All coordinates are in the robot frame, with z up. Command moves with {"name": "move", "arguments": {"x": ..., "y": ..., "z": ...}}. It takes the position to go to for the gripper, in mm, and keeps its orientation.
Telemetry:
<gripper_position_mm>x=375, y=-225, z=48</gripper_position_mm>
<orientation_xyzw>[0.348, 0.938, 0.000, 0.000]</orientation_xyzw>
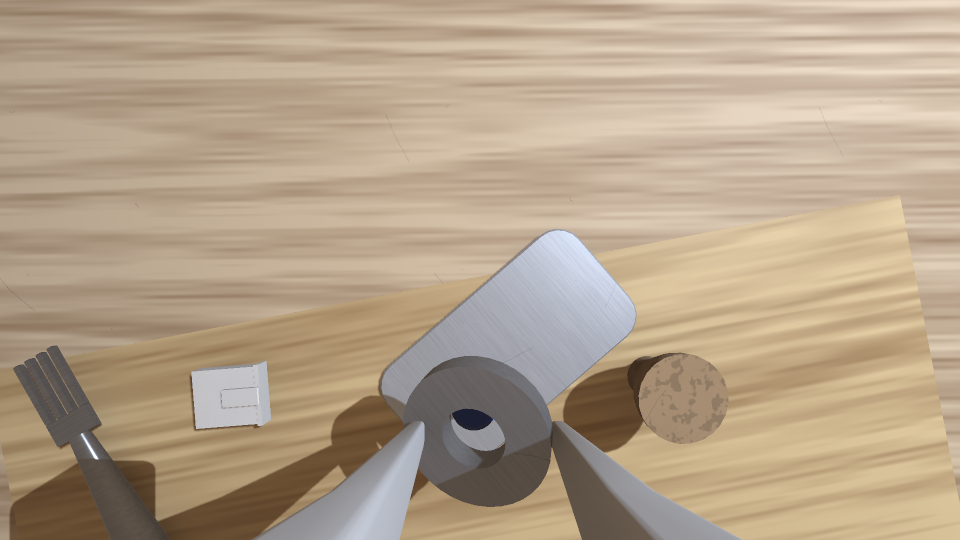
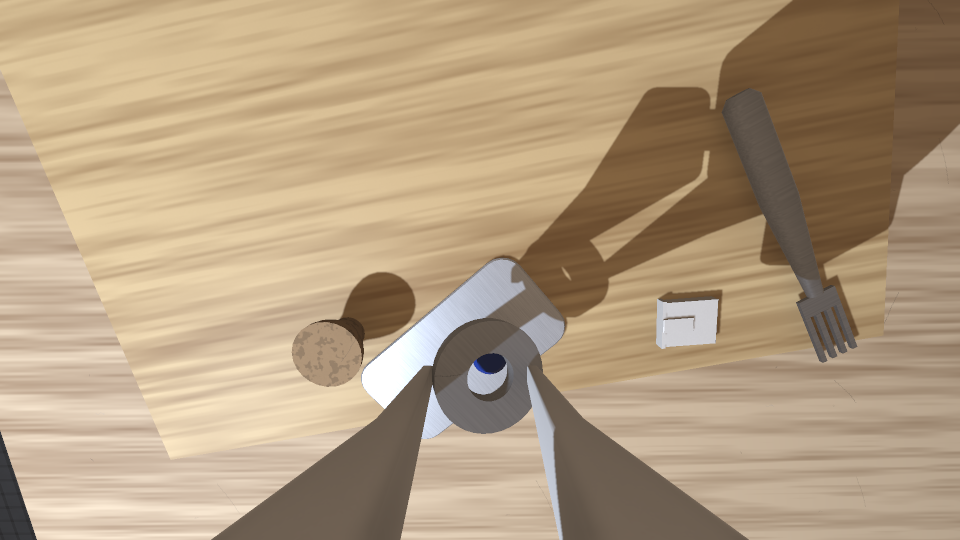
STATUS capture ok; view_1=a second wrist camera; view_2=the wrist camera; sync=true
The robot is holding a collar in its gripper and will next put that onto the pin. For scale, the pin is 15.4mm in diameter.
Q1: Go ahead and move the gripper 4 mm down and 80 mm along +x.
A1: {"name": "move", "arguments": {"x": 455, "y": -225, "z": 44}}
